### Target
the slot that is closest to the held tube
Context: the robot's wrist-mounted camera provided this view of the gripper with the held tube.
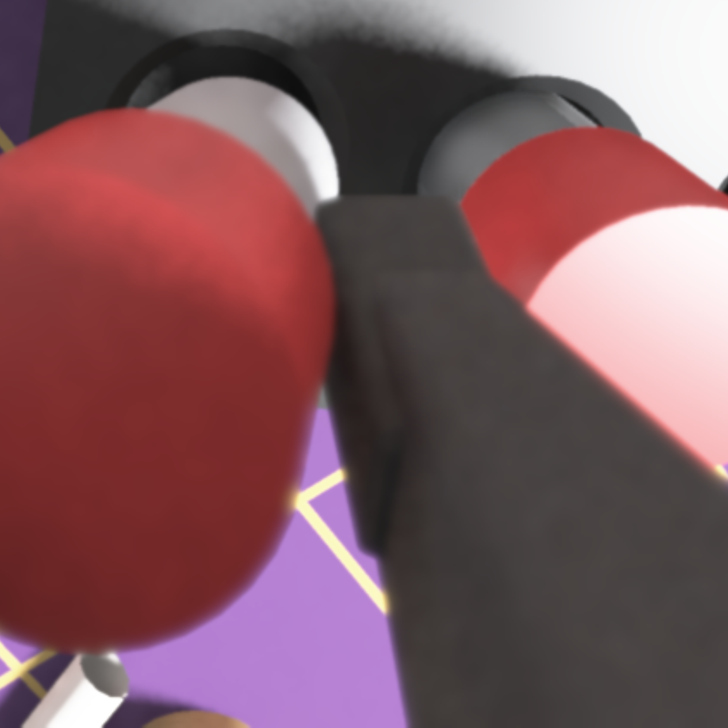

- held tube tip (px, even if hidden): (232, 179)
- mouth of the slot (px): (222, 151)
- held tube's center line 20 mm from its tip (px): (175, 251)
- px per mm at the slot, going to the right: 12.6
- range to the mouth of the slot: 8.7 cm
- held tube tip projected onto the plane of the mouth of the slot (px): (223, 147)
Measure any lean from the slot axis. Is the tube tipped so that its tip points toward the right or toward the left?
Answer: Its tip points toward the right.
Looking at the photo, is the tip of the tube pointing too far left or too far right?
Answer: It's pointing too far right.
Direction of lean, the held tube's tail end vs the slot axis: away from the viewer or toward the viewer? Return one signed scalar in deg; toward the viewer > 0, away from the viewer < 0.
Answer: 14
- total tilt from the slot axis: 18°
